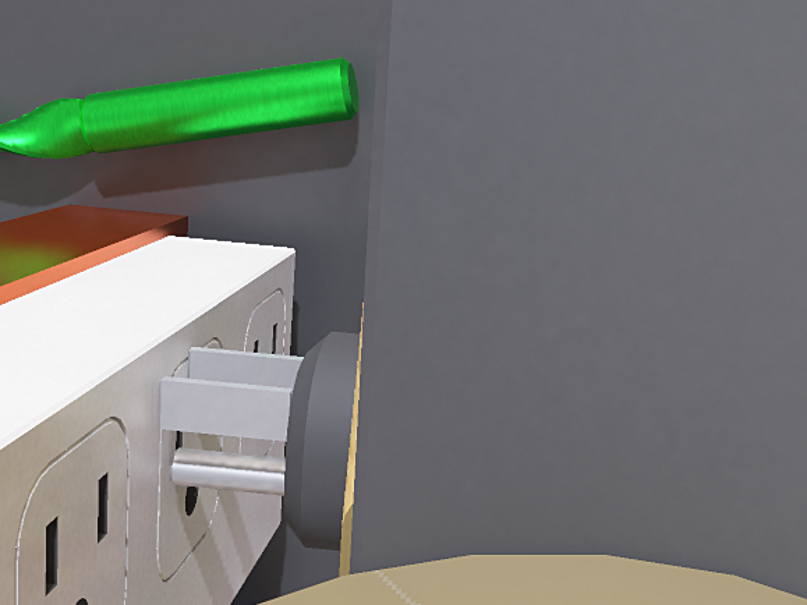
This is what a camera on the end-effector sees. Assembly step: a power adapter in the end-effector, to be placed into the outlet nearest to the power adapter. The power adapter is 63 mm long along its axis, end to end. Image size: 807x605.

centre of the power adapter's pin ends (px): (174, 423)
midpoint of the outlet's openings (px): (193, 455)
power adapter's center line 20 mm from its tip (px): (328, 438)
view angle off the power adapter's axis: 75.0°
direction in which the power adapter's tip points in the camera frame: [-0.99, -0.09, 0.06]
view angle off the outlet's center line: 73.7°
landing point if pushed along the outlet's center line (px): (170, 423)
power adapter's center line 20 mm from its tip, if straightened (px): (326, 441)
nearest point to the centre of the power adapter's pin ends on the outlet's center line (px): (196, 455)

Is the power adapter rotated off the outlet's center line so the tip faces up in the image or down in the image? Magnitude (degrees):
down, 1.1°

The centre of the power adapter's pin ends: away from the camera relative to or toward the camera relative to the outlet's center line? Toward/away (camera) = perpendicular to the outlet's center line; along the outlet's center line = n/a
toward

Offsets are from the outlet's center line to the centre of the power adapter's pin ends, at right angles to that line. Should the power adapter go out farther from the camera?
Yes

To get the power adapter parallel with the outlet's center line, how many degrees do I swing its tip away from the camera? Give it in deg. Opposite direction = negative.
2.4

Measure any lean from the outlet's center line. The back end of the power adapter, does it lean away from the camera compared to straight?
Yes
